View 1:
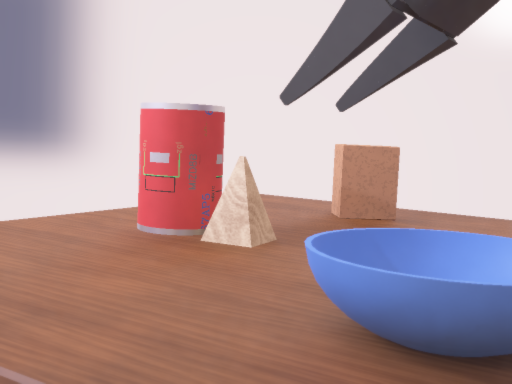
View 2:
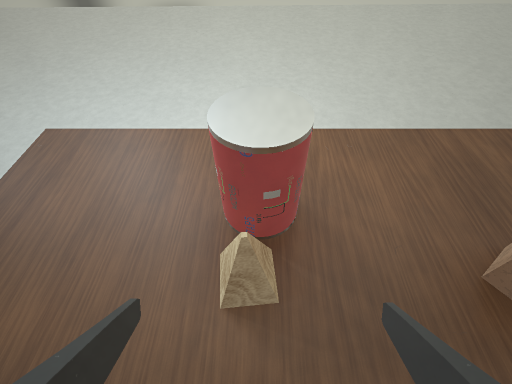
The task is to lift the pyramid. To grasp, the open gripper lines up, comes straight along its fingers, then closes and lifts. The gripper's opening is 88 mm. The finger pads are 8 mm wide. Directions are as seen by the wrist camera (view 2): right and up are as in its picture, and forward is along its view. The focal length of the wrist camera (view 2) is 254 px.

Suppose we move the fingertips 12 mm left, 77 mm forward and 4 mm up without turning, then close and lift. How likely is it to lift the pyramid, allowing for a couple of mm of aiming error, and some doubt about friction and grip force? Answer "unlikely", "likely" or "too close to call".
too close to call

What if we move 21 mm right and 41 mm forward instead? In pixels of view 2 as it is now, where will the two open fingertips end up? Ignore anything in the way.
[215, 271] and [382, 274]

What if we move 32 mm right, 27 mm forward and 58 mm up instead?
[233, 158] and [421, 159]
